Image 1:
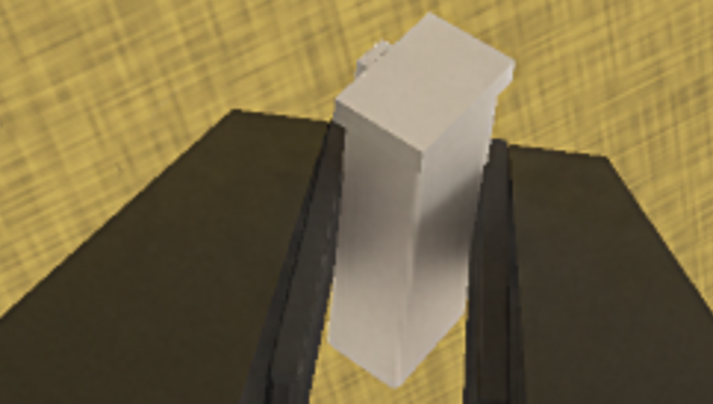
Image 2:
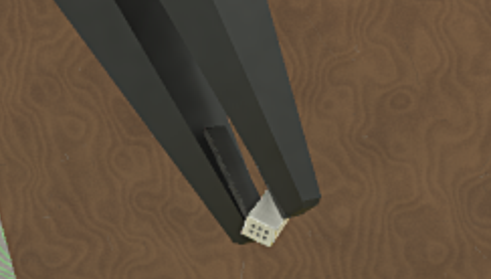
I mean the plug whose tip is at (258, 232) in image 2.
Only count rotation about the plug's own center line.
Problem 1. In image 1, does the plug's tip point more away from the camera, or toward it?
Away
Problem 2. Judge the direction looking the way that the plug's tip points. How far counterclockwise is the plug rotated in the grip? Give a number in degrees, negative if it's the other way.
-31
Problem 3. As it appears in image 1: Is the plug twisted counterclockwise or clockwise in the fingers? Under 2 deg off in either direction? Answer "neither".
Clockwise
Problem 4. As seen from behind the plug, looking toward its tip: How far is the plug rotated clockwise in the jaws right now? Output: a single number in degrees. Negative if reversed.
31
